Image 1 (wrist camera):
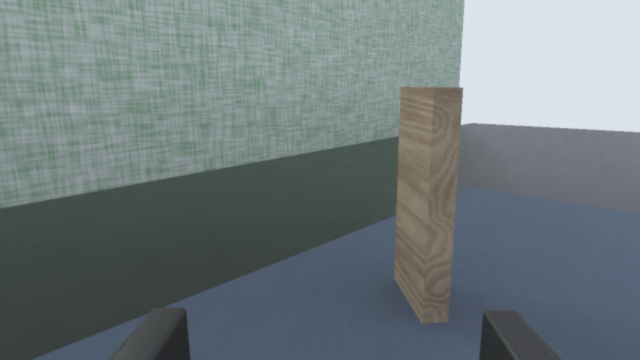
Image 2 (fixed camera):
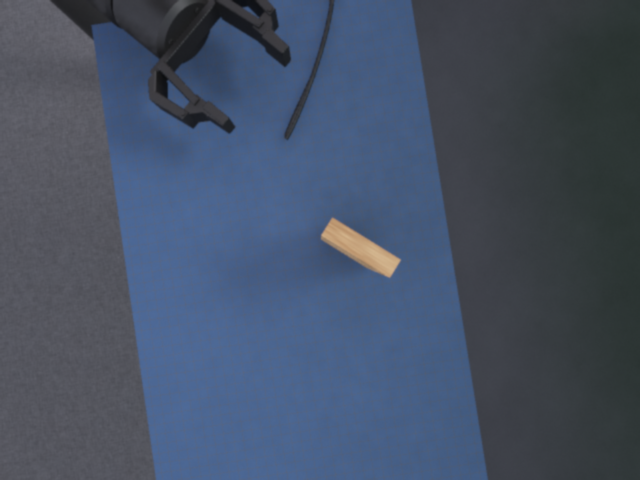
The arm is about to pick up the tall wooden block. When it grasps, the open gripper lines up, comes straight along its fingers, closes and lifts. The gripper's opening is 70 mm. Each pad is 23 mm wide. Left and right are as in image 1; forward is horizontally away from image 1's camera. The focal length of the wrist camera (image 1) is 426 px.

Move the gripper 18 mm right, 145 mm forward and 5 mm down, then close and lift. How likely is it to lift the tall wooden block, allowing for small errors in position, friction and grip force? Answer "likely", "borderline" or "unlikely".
unlikely

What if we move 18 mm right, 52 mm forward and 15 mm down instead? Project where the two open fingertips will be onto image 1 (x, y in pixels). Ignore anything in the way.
(282, 303) and (471, 305)
